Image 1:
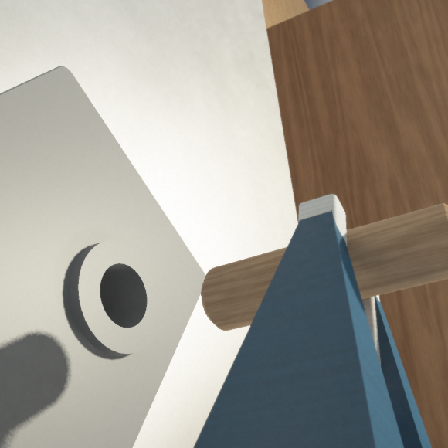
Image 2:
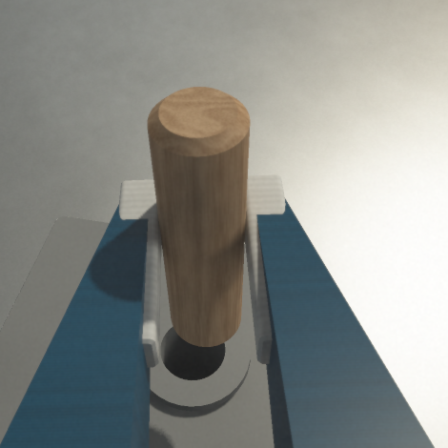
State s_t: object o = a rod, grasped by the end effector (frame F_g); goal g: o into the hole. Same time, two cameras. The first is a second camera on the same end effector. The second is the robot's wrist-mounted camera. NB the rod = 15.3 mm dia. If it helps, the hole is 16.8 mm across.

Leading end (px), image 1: (215, 300)
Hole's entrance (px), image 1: (124, 295)
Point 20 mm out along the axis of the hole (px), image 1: (191, 276)
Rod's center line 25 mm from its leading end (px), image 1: (311, 275)
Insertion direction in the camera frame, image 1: [-0.93, 0.28, 0.26]
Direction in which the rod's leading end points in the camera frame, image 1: [-0.93, 0.27, 0.26]
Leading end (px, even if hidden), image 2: (206, 318)
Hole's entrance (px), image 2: (192, 348)
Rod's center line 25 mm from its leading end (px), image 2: (203, 250)
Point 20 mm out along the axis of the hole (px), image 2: (189, 307)
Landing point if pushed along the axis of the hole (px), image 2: (208, 372)
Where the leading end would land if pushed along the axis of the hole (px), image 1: (127, 323)
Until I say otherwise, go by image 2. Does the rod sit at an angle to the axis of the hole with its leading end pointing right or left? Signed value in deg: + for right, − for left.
0
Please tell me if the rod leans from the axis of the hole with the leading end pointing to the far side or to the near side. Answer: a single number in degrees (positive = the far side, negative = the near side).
1
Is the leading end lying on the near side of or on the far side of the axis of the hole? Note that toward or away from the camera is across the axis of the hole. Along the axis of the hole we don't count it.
Near side
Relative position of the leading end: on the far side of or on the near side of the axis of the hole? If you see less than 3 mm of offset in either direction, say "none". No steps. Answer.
Near side
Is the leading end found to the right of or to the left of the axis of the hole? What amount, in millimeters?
Right, 3.6 mm
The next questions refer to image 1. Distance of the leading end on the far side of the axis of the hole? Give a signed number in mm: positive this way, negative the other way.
-1.5
